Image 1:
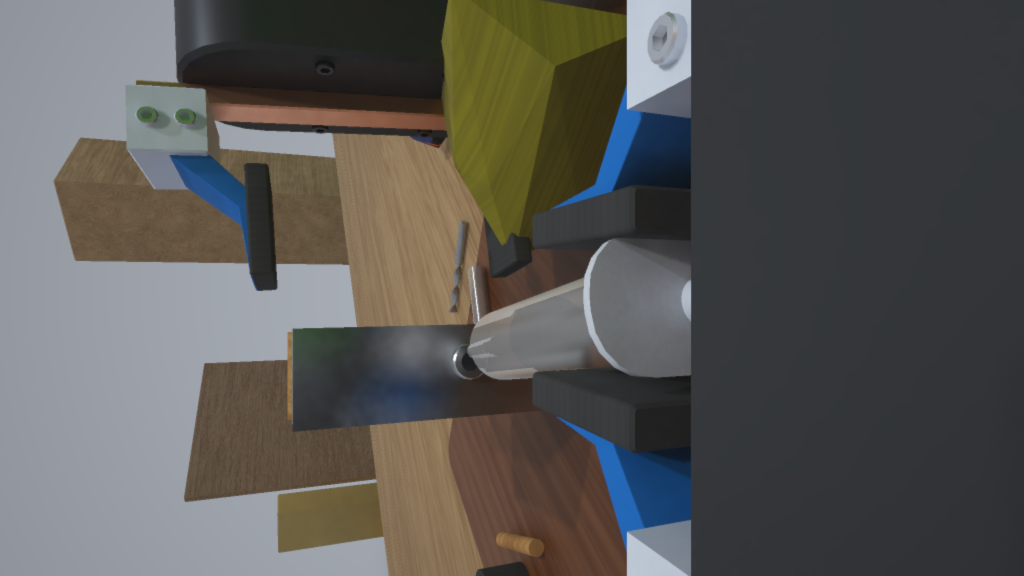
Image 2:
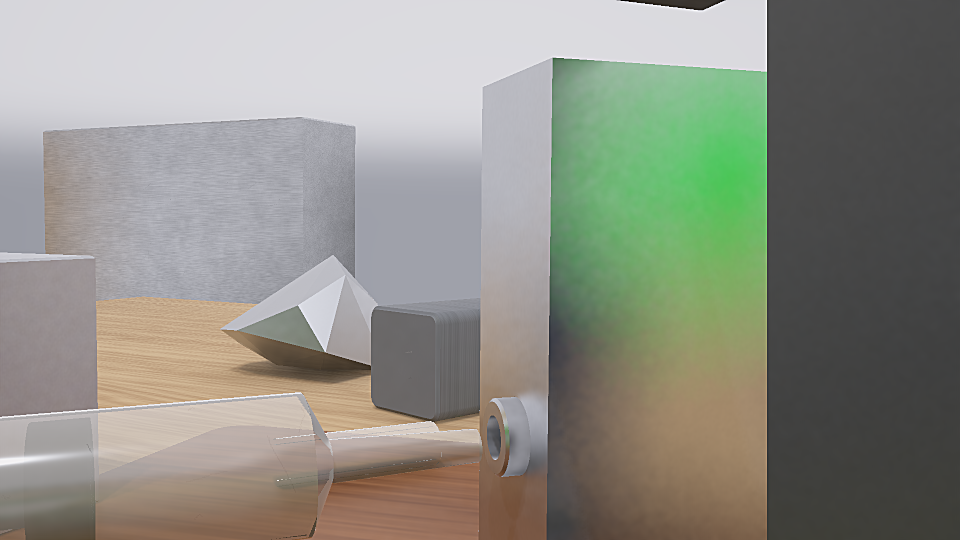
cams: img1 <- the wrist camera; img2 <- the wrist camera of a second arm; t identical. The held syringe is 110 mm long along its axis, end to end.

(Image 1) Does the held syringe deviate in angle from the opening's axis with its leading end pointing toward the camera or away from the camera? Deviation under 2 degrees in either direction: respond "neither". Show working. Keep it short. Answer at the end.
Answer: Leading end at (474, 350)
50 mm back along its center line: (552, 334)
If it were straight, that would be at (548, 346)
The difference has a component of 4.8 px away from the camera
At about 4.46 px/mm, that's 4.8 / 4.46 = 1.1 mm
Its back end leans asin(1.1 / 50) = 1° that way, so its leading end points toward the camera
So: neither
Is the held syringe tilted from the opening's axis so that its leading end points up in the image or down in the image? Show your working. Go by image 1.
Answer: Leading end at (474, 350)
50 mm back along its center line: (552, 334)
If it were straight, that would be at (548, 346)
The difference has a component of 12.5 px up in the image
At about 4.93 px/mm, that's 12.5 / 4.93 = 2.5 mm
Its back end leans asin(2.5 / 50) = 3° that way, so its leading end points down in the image
So: down
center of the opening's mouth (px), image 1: (471, 361)
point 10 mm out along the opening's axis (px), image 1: (481, 361)
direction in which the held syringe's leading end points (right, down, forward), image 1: [-0.38, 0.17, 0.91]
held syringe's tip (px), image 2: (476, 445)
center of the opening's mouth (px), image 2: (493, 437)
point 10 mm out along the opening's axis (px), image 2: (420, 442)
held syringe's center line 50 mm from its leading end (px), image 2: (46, 492)
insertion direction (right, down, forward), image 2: [0.95, -0.01, 0.31]
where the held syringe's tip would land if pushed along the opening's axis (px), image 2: (501, 443)
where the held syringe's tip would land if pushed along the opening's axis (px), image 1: (471, 351)
